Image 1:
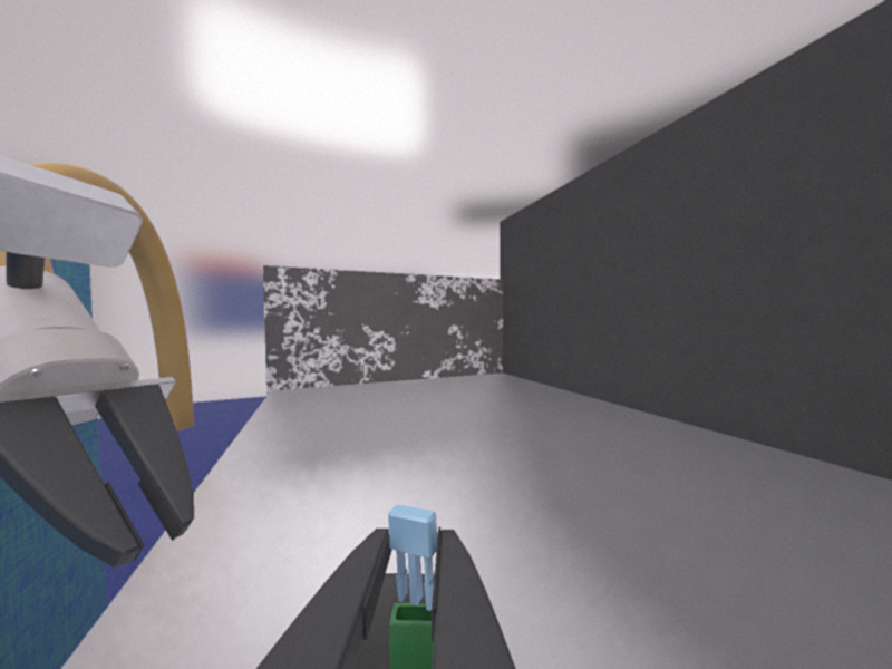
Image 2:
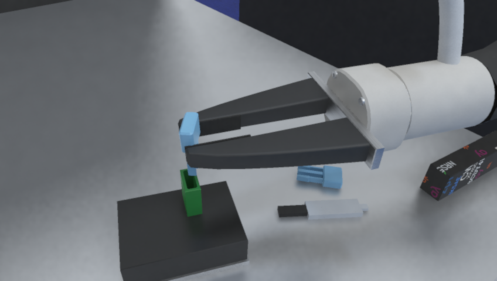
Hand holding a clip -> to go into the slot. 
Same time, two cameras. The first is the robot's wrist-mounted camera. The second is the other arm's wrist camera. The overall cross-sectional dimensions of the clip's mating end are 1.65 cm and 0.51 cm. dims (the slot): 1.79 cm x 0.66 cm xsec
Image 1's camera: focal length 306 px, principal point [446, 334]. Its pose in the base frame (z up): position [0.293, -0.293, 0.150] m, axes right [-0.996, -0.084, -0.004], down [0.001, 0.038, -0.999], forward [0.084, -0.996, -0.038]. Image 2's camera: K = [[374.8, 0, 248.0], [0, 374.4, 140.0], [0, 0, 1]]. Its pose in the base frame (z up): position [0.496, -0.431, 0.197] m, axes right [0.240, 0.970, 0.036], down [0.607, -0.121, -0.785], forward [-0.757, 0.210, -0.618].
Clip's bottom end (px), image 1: [416, 600]
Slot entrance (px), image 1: [416, 613]
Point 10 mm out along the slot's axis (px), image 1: [416, 591]
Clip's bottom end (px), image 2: [194, 167]
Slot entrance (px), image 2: [190, 178]
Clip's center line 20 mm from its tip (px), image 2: [191, 144]
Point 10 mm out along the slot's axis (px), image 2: [189, 167]
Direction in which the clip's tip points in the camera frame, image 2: [0.00, 0.74, 0.67]
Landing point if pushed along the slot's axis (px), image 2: [195, 177]
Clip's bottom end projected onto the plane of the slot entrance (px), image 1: [417, 621]
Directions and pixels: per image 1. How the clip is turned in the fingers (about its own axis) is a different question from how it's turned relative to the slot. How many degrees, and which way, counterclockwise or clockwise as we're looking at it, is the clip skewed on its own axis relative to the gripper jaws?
21 degrees clockwise
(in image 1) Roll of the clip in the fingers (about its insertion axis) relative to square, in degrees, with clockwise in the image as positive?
21°
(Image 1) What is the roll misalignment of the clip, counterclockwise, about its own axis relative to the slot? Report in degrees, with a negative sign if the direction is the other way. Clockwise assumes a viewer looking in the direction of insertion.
-21
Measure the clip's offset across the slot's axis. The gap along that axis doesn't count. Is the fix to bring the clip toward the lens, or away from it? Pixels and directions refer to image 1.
Away from the lens, 3.7 mm.
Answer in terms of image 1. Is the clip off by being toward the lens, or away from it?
Toward the lens, 3.7 mm.
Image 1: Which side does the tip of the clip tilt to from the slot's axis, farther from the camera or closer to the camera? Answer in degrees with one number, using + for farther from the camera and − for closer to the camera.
-3
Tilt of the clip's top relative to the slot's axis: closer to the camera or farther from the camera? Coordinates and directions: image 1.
Farther
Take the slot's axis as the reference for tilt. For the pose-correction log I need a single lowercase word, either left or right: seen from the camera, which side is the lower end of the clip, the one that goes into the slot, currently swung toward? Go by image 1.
right
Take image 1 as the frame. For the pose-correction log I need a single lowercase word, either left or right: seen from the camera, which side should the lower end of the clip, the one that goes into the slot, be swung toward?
left
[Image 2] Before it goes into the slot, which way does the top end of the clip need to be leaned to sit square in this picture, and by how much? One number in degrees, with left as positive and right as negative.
-2°
